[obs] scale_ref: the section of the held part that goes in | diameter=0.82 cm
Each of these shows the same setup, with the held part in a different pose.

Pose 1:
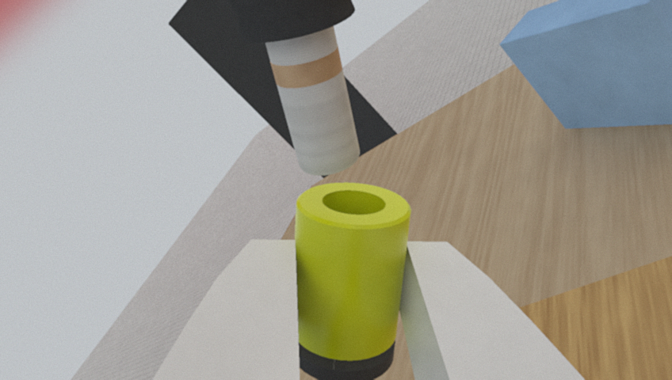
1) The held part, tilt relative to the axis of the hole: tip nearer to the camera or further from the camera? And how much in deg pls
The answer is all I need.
further, 11 deg

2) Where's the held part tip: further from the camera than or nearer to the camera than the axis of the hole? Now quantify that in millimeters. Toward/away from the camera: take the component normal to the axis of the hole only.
further, 2.2 mm

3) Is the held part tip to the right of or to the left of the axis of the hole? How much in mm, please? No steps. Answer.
left, 3.5 mm

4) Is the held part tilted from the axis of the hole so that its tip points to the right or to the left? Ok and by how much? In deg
right, 15 deg

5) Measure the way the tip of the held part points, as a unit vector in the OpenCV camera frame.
[0.20, 0.84, 0.51]

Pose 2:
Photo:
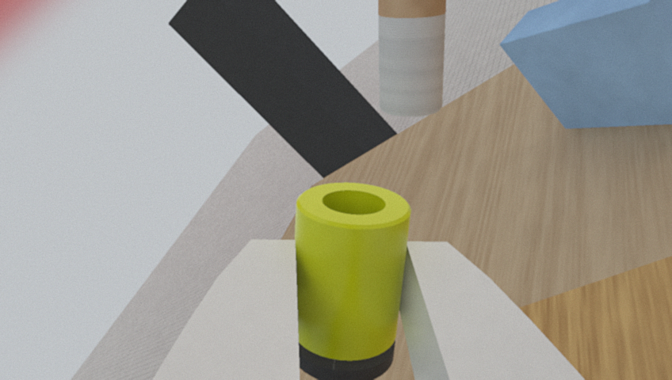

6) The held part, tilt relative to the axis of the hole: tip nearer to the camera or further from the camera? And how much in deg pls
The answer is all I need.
further, 4 deg

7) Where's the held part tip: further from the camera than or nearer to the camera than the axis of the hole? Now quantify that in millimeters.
further, 5.4 mm

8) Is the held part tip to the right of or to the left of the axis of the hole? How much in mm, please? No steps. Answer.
right, 6.2 mm

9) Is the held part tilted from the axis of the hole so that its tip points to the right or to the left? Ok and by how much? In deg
right, 6 deg

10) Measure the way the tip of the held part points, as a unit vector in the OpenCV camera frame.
[0.04, 0.91, 0.42]

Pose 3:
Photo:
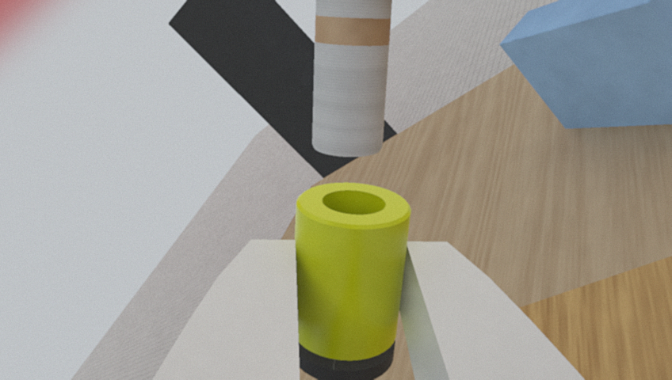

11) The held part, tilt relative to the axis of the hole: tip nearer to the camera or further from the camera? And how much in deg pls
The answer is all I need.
nearer, 2 deg

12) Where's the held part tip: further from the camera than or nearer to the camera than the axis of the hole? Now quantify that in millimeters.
nearer, 4.9 mm

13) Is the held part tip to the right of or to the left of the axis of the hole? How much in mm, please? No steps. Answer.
left, 1.3 mm

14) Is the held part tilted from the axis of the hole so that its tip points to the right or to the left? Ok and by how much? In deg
right, 1 deg

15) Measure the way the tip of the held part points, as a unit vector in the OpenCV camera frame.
[-0.04, 0.94, 0.33]

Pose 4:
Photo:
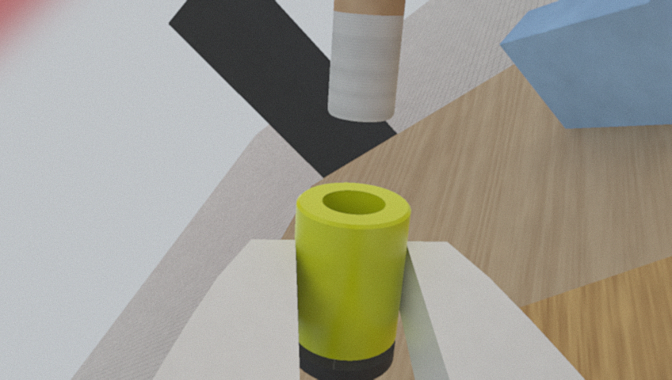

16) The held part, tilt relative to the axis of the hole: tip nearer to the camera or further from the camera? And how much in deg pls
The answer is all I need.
0 deg

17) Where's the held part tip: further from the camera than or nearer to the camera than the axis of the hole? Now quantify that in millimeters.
0.0 mm

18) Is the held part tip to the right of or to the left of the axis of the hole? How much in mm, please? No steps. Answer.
0.0 mm

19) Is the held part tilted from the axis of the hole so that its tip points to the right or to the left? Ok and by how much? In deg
0 deg

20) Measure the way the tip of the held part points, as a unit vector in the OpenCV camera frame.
[-0.06, 0.93, 0.36]

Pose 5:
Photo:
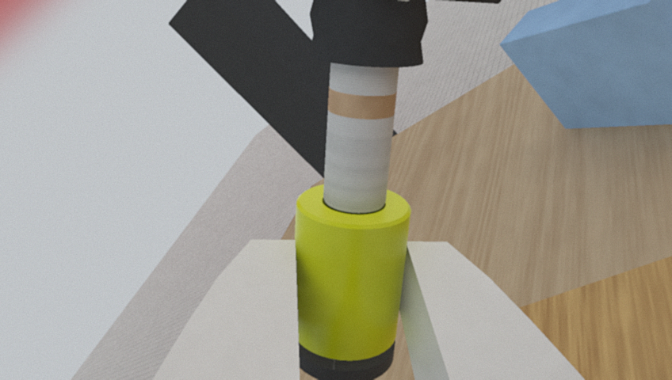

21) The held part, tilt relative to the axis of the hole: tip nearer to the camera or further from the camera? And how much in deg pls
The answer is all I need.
0 deg

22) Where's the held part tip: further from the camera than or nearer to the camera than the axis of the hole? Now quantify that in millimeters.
0.0 mm

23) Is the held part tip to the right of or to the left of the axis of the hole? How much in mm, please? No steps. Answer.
0.0 mm

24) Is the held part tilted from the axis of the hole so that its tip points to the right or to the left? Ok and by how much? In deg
0 deg

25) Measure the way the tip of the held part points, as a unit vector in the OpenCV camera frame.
[-0.06, 0.93, 0.36]

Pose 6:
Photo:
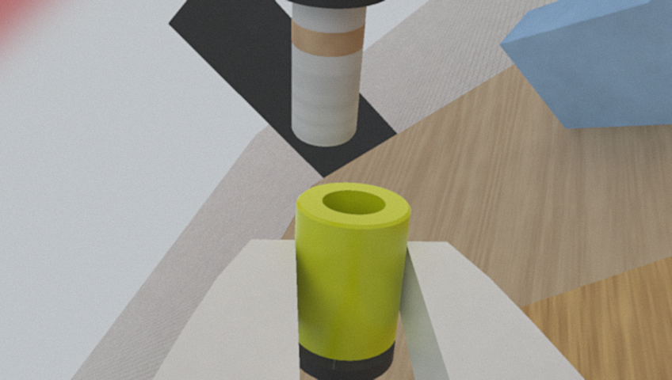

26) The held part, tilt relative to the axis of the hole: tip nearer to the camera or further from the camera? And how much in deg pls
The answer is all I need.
further, 18 deg

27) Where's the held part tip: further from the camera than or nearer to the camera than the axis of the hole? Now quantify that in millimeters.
further, 1.7 mm

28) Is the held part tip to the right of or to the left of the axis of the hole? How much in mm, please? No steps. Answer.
left, 4.5 mm

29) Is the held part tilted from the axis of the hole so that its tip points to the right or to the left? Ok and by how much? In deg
0 deg

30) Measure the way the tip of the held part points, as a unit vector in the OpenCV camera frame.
[-0.05, 0.77, 0.63]

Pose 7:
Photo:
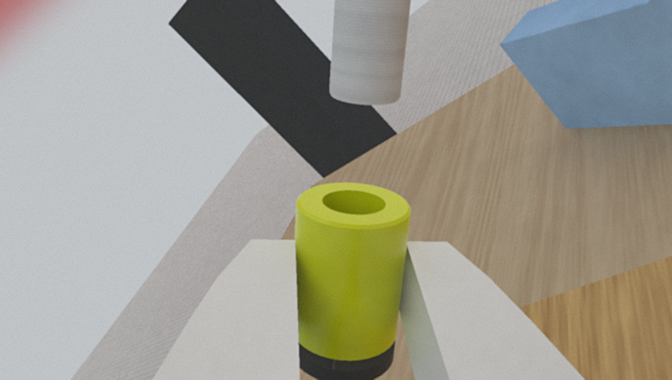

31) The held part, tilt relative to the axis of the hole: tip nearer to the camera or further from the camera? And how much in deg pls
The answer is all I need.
further, 2 deg

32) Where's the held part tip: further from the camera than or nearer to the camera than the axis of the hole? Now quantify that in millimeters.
nearer, 3.7 mm

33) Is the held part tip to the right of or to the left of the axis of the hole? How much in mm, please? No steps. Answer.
right, 0.3 mm

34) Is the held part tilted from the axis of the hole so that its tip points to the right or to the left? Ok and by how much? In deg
0 deg

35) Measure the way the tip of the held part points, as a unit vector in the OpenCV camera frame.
[-0.06, 0.92, 0.39]
